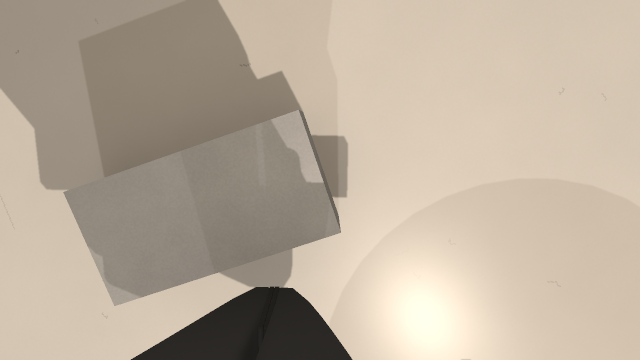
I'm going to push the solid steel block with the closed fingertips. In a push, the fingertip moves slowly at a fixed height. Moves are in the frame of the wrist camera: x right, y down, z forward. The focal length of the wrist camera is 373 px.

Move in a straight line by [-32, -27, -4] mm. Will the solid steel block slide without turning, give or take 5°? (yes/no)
no
